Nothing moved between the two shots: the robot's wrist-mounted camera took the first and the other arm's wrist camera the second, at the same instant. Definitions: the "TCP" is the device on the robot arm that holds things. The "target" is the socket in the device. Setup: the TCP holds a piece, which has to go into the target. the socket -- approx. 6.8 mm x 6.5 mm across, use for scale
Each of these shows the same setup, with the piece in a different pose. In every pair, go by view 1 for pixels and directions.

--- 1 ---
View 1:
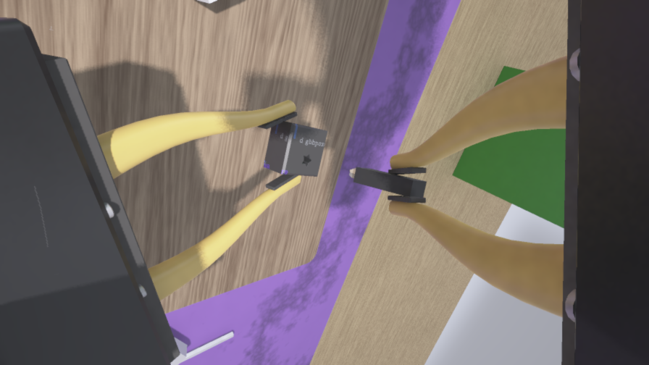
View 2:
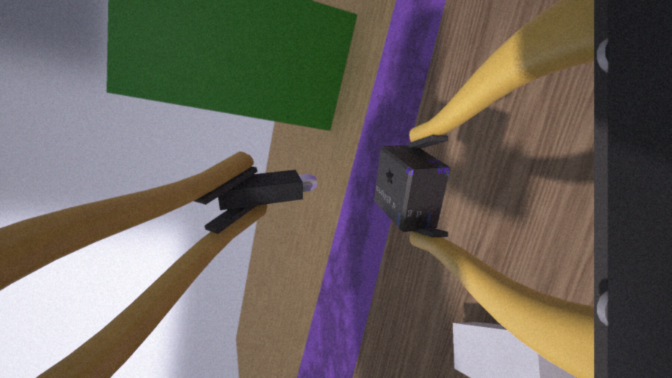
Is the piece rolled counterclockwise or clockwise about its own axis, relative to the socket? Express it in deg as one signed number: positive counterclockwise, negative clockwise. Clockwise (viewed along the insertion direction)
0.0
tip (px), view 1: [351, 172]
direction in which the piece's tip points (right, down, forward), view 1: [-0.71, -0.21, 0.67]

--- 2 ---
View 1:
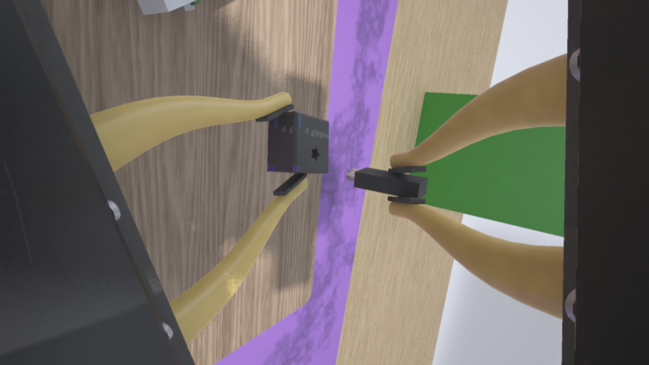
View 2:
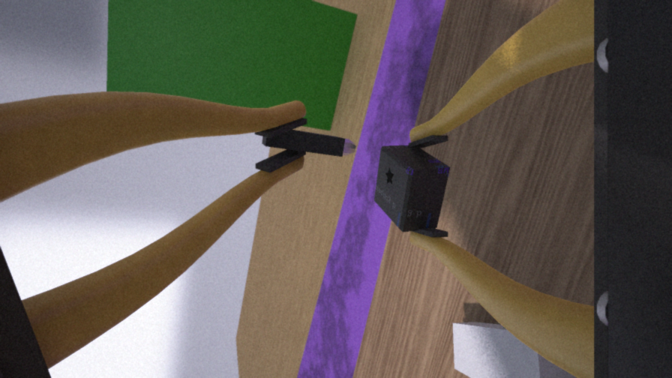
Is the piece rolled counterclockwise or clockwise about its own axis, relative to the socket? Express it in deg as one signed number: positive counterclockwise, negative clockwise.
13.0
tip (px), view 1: [347, 174]
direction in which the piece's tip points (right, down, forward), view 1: [-0.84, -0.18, 0.52]

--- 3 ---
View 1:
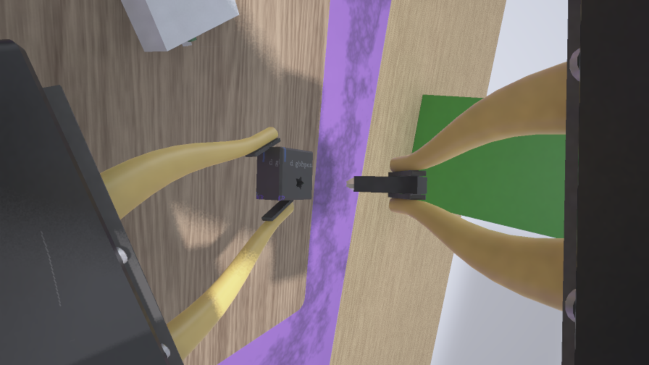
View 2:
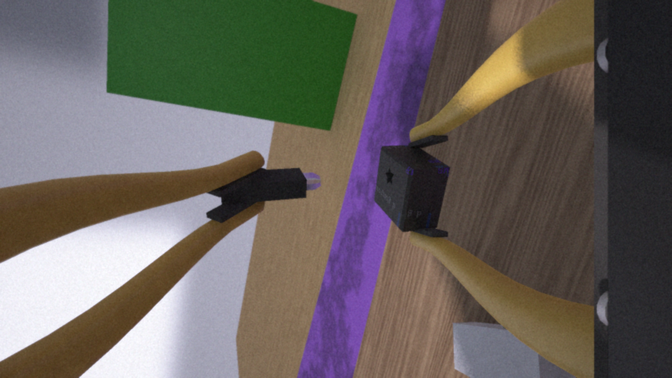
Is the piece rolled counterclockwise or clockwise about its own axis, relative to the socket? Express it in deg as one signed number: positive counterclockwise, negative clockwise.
0.0
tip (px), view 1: [347, 183]
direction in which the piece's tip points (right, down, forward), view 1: [-0.82, -0.01, 0.57]

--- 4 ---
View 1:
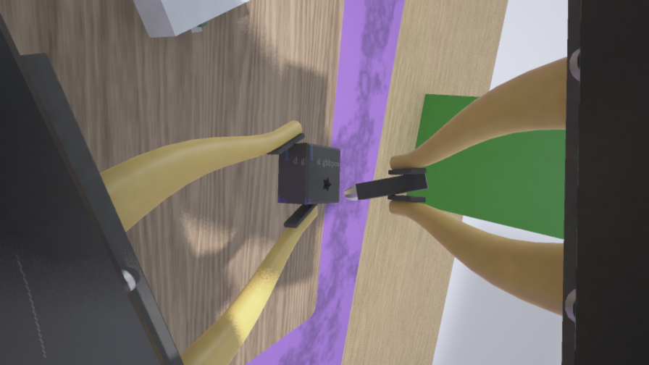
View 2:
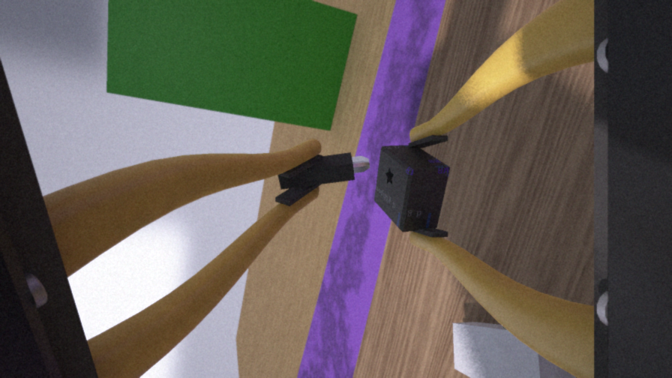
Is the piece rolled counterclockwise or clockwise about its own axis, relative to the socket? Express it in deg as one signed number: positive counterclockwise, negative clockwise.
0.0
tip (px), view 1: [345, 194]
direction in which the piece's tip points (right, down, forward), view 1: [-0.94, 0.18, 0.30]
